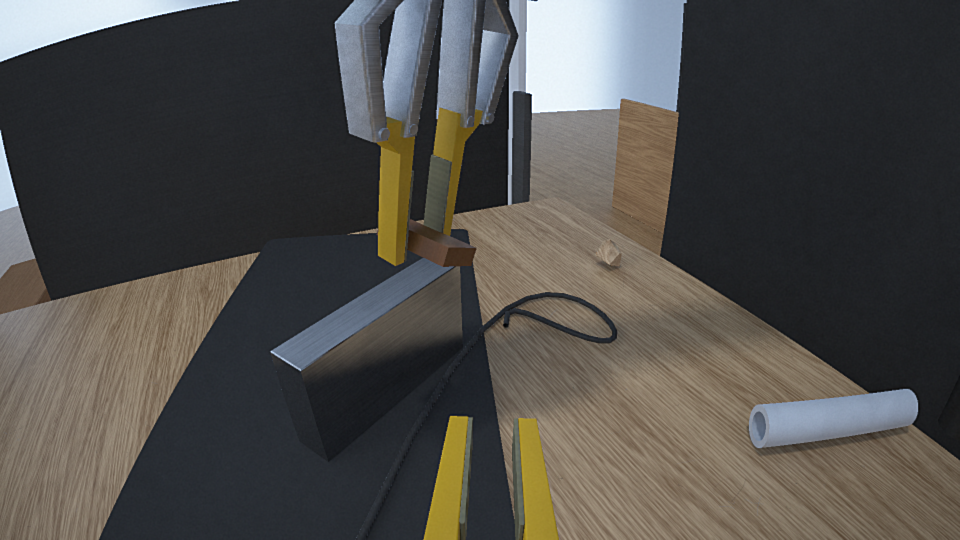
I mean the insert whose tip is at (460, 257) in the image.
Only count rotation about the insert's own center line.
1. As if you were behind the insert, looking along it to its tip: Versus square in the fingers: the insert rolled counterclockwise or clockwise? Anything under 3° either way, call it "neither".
counterclockwise
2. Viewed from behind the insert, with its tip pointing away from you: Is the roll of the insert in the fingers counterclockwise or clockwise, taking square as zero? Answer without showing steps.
counterclockwise
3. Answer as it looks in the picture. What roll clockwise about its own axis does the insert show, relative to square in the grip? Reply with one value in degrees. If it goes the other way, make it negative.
18
